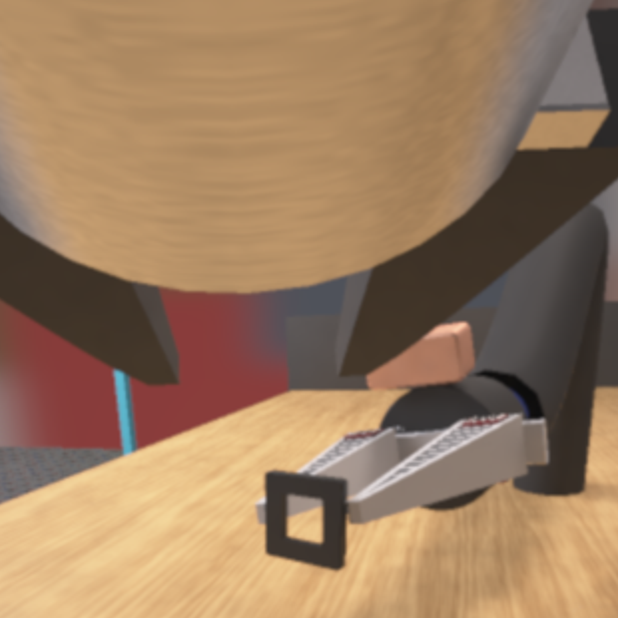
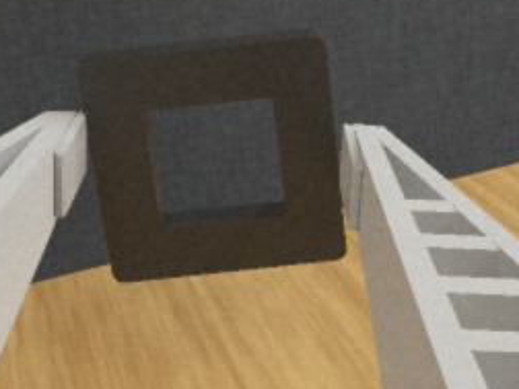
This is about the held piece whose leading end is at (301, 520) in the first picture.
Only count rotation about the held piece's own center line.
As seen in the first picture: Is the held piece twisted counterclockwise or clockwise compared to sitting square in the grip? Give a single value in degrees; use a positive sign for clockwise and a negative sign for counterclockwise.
9.4
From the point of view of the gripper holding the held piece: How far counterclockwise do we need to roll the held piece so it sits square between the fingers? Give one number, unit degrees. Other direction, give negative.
-9.4
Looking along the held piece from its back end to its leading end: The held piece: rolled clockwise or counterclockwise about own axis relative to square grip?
Counterclockwise
